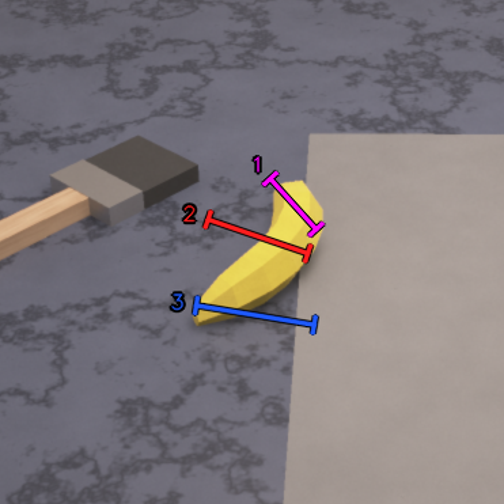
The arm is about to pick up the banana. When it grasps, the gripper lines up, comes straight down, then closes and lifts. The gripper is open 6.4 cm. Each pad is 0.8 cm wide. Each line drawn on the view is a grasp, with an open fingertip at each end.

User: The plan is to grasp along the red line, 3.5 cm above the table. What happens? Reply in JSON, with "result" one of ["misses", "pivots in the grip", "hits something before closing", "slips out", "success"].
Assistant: {"result": "misses"}
